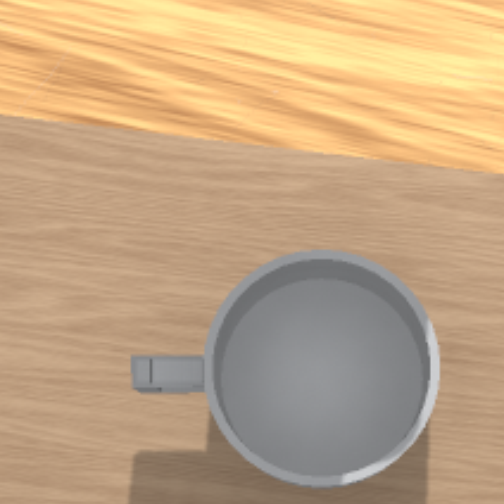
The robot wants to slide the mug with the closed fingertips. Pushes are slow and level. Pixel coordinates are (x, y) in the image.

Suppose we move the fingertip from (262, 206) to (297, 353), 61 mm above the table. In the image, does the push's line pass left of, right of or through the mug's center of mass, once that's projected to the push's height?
Through it

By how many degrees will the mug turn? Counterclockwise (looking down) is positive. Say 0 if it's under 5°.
0
